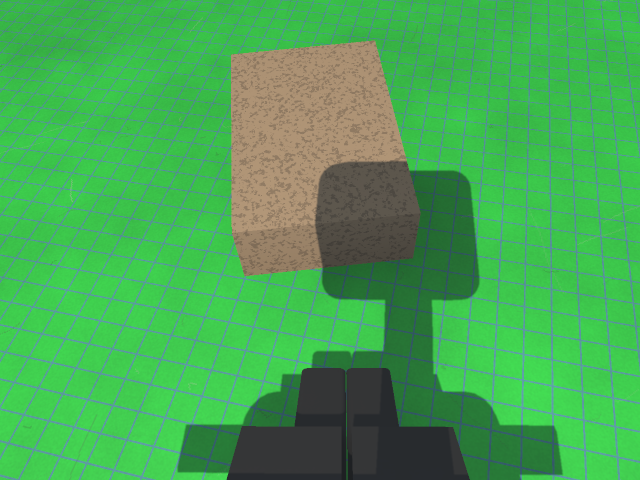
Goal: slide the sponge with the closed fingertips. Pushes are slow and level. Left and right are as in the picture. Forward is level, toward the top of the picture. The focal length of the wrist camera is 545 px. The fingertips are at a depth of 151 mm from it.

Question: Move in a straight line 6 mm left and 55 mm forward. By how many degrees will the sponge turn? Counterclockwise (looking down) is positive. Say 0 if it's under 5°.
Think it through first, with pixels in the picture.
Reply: The push goes from [345, 380] to [324, 224].
In the picture, it goes mostly up.
The center of mass is at [315, 148].
The push's line passes through the center of mass.
Pushing up, through the center of mass, slides it with almost no turn.
Answer: 0

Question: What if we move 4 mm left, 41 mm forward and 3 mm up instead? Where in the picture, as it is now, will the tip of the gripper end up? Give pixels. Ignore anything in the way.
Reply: [330, 252]

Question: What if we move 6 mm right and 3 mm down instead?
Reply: [365, 384]
